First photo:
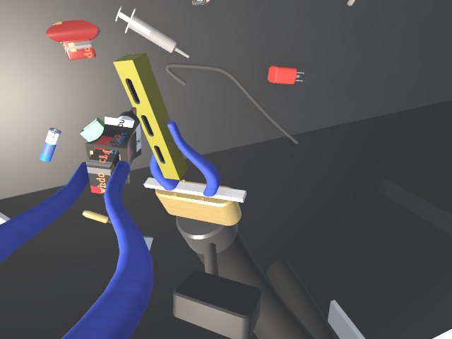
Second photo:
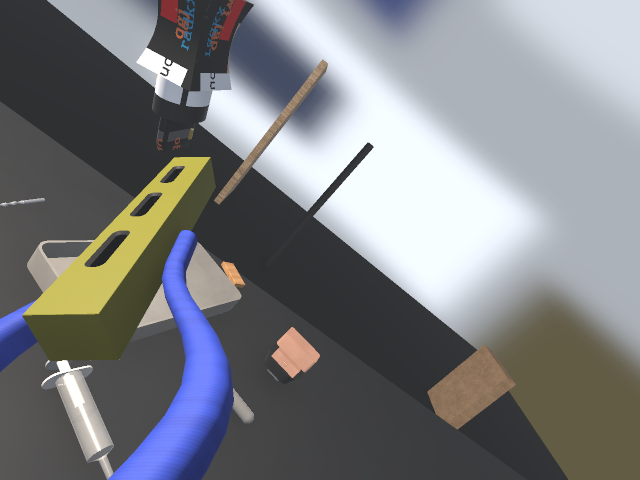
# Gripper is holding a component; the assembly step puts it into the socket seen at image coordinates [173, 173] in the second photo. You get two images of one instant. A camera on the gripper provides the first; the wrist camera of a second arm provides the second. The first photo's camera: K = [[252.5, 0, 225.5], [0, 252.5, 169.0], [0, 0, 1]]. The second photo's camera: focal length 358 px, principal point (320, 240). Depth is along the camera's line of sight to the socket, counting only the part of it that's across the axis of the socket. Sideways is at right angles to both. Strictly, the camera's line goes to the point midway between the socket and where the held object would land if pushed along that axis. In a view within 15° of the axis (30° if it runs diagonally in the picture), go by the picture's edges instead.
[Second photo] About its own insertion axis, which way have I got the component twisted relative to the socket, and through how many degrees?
Clockwise, through 21 degrees.

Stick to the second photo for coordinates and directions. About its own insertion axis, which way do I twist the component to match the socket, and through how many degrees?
Counterclockwise, through 21 degrees.

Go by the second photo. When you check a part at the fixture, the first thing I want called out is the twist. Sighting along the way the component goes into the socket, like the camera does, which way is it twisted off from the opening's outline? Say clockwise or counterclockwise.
clockwise

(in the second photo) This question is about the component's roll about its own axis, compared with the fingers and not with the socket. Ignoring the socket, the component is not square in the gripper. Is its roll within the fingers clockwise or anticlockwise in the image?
Clockwise

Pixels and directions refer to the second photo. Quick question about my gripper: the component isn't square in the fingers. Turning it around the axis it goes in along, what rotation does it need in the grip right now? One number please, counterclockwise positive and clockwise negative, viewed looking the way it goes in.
10°

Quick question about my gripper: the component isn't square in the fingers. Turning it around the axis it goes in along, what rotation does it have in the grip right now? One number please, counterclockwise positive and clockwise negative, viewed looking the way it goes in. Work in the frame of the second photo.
-10°

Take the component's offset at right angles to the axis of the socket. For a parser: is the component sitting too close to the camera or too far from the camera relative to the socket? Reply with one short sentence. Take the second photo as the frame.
It is too close to the camera.

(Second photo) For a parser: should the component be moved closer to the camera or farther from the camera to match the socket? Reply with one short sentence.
It should be moved farther from the camera.

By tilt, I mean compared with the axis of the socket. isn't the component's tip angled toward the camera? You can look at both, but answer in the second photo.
no

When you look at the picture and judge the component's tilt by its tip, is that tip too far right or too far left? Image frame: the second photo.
The tip is too far left.

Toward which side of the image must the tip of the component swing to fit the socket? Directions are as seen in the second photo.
Right

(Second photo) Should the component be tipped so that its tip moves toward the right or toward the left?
Its tip should move toward the right.

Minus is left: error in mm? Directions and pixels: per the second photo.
2 mm
